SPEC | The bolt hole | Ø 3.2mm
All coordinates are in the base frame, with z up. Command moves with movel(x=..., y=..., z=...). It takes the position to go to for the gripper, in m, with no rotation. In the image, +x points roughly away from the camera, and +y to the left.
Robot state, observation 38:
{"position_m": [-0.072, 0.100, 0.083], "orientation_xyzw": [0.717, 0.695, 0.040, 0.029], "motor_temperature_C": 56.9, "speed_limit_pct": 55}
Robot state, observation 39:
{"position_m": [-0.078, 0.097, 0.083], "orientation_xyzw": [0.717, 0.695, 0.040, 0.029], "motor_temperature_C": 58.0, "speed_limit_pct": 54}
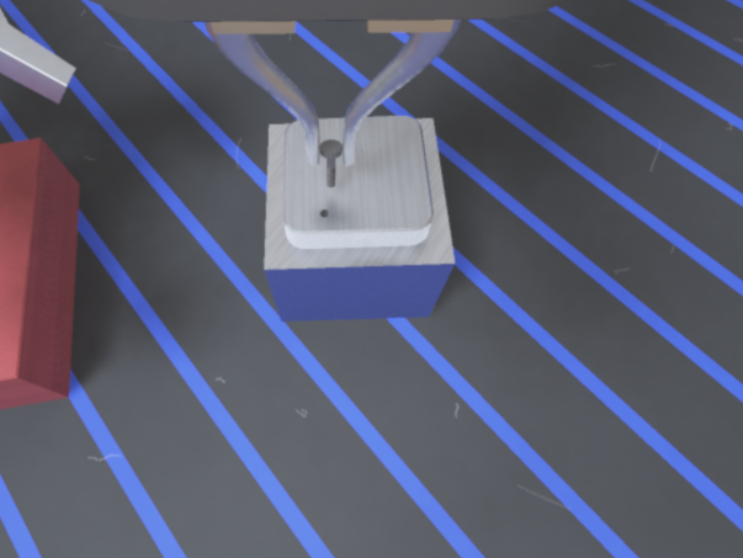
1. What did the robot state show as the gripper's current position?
[-0.078, 0.097, 0.083]
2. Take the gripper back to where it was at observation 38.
movel(x=-0.072, y=0.100, z=0.083)
